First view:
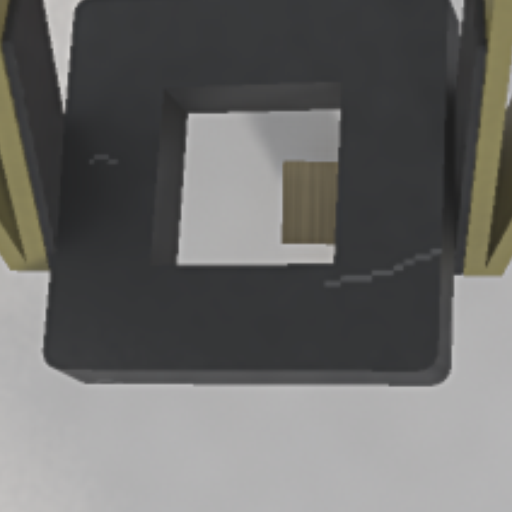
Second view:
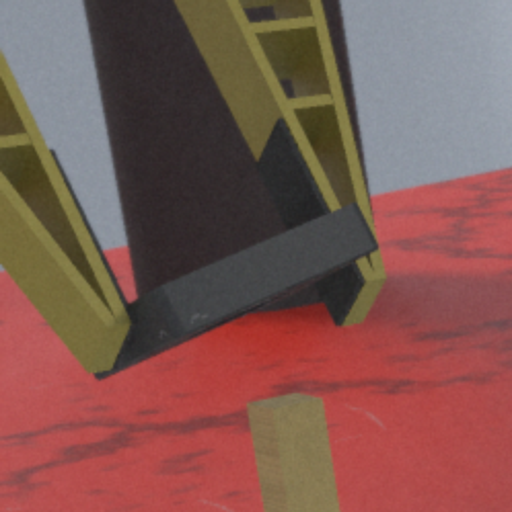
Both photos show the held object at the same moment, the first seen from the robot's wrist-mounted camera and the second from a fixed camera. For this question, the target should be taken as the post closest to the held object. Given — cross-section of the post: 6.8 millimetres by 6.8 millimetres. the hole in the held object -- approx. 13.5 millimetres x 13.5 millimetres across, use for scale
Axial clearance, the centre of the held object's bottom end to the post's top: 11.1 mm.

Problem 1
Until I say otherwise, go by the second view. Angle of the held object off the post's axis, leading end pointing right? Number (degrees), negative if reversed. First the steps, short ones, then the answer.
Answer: Leading end at (237, 315)
10 mm back along its center line: (198, 239)
If it were straight, that would be at (224, 232)
The difference has a component of 26.8 px left
At about 8.63 px/mm, that's 26.8 / 8.63 = 3.1 mm
Its back end leans asin(3.1 / 10) = 18° that way, so its leading end points right
=> +18

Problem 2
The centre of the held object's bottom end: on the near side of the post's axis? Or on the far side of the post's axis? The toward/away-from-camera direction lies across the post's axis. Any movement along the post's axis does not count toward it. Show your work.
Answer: Leading end at (237, 315), post at (284, 400)
Gap along the axis ≈ 11.1 mm
Pushed straight on, it lands at (252, 406)
Its miss has a component of 1.8 px to the near side
Scale that way ≈ 1.47 px/mm
Offset = 1.8 / 1.47 = 1.2 mm
=> Near side

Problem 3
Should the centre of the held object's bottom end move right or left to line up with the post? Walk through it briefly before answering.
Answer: Leading end at (237, 315), post at (284, 400)
Gap along the axis ≈ 11.1 mm
Pushed straight on, it lands at (252, 406)
Its miss has a component of 32.6 px left
Scale that way ≈ 8.43 px/mm
Offset = 32.6 / 8.43 = 3.9 mm
=> Right

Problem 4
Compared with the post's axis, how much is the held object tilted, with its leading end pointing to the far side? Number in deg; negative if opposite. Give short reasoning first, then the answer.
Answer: If it were straight, the held object would be seen about 82° from end-on
It's seen about 91° from end-on
Its back end leans 91 - 82 = 9° to the far side, so its leading end points to the near side
=> -9
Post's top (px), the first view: (323, 203)
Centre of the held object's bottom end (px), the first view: (267, 196)
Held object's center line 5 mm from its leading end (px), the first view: (250, 177)
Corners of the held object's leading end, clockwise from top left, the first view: (102, 25), (461, 10), (451, 386), (71, 384)
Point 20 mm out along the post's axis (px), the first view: (318, 206)
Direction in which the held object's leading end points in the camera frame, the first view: [0.21, 0.28, 0.94]
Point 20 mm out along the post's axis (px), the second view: (258, 237)
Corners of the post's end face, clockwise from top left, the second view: (246, 403), (296, 392), (322, 398), (272, 409)
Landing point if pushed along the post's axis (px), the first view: (274, 195)

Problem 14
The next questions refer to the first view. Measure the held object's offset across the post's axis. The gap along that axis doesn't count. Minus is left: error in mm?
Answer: -4.0 mm

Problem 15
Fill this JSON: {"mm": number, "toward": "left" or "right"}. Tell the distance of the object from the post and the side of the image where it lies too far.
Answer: {"mm": 4.0, "toward": "left"}
